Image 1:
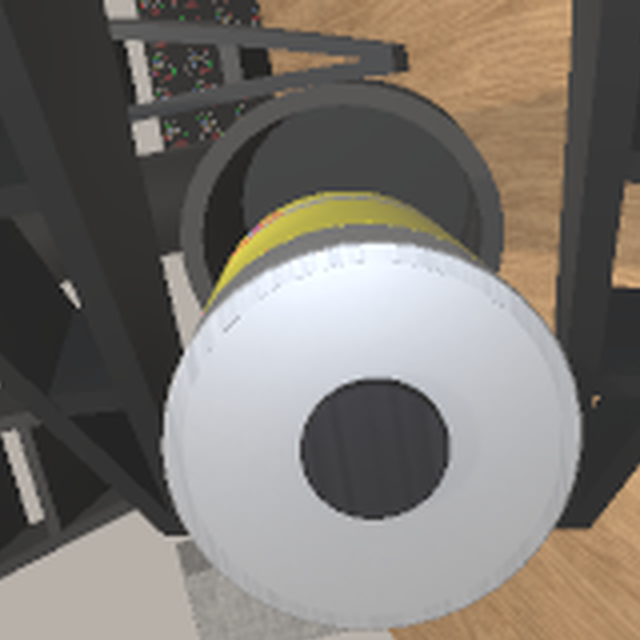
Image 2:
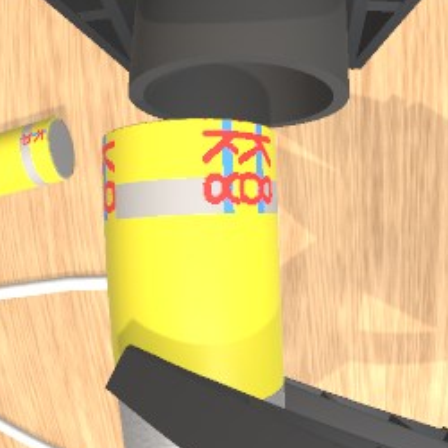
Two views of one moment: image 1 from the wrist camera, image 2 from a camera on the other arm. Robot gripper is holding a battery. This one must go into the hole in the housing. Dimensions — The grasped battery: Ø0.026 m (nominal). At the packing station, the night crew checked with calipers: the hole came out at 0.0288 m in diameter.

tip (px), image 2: (188, 135)
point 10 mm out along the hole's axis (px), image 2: (237, 162)
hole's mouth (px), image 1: (341, 236)
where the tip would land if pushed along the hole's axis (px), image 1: (348, 302)
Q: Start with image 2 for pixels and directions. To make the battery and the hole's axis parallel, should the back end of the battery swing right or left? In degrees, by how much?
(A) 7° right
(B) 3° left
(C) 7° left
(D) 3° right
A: B
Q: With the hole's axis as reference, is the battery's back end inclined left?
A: no
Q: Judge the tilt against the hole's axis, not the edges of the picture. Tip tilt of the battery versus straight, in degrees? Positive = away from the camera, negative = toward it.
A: -5°
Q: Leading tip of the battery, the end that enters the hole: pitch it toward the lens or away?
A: Away
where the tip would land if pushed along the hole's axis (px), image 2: (189, 99)
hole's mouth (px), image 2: (238, 99)
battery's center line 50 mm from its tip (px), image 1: (374, 446)
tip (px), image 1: (345, 313)
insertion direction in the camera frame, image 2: [0.00, -1.00, 0.01]
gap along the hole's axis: 6 mm
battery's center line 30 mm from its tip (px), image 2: (196, 333)
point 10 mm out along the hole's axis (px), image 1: (335, 251)
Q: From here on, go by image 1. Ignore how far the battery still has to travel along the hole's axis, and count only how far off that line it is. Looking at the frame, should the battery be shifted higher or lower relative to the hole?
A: Higher
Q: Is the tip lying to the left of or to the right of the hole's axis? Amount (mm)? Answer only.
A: 0 mm
